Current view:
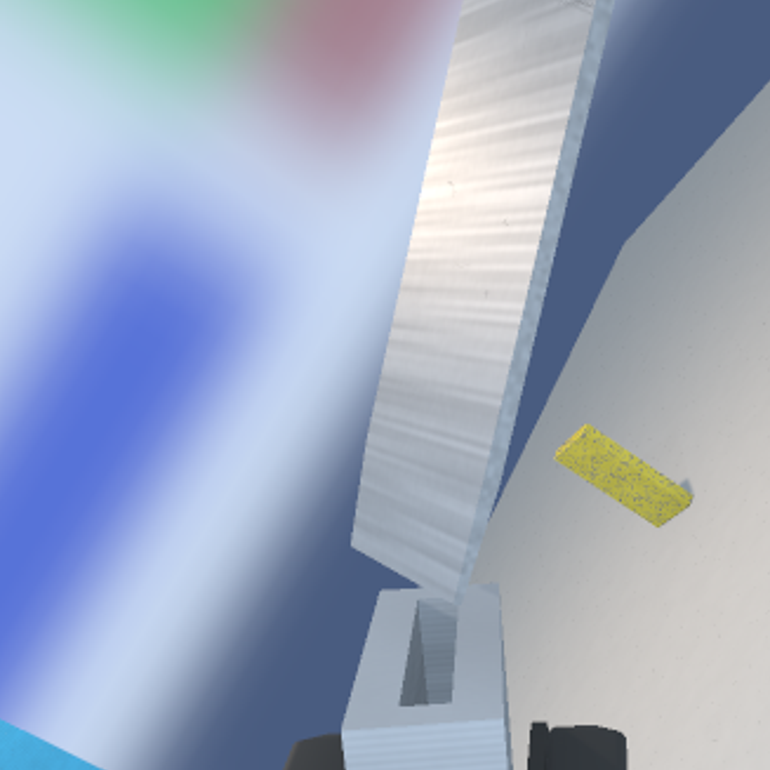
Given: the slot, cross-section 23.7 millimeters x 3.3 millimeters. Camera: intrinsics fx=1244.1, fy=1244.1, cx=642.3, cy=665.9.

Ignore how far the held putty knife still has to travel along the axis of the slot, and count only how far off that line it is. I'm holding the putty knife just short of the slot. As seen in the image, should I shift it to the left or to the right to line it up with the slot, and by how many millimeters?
To the right, 1.7 mm
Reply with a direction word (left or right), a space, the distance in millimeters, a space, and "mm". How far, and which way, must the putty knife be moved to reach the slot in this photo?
right 1.7 mm
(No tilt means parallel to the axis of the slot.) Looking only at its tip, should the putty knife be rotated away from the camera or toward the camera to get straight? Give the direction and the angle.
Away from the camera, 8°
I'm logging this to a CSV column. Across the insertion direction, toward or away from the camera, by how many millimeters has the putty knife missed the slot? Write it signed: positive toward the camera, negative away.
1.2
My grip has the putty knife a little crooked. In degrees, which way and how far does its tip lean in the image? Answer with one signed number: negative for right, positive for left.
18°
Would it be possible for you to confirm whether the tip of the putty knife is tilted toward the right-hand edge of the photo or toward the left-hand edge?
It is tilted toward the left-hand edge.
